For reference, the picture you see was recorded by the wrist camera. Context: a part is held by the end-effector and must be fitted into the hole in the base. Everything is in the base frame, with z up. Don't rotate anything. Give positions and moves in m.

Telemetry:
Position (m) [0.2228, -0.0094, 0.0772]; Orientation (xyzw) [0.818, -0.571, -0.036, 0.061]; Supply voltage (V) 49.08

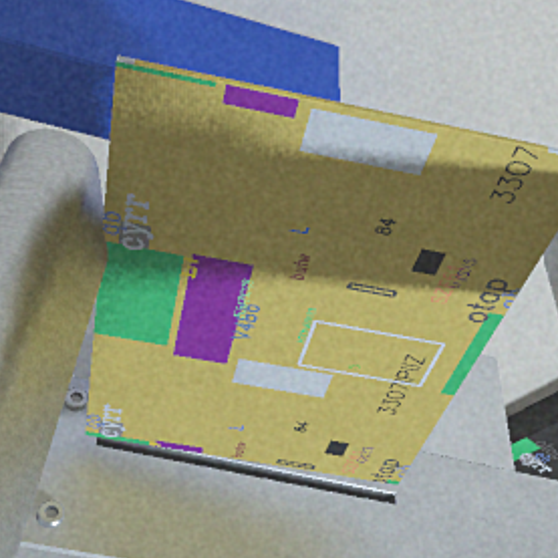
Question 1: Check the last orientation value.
[0.818, -0.571, -0.036, 0.061]
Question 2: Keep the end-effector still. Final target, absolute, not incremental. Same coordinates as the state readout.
[0.2228, -0.0094, 0.0772]
